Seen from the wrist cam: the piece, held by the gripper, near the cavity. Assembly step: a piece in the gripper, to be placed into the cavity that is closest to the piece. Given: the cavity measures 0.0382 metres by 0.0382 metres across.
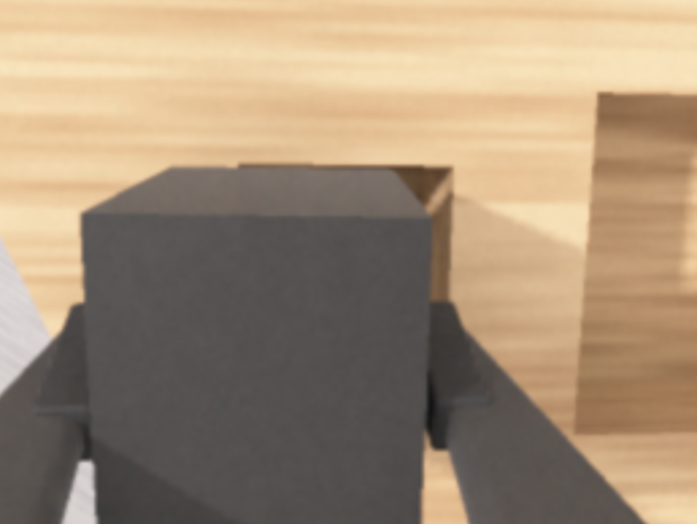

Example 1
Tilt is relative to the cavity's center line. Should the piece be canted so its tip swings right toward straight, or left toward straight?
Left
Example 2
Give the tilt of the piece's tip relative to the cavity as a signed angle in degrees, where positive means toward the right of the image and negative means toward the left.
+3.6°
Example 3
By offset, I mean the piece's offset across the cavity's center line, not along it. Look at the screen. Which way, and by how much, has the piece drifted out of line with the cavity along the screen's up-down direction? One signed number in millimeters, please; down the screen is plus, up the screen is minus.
-1.0 mm
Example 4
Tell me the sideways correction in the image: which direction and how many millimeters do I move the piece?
Right, 11.4 mm
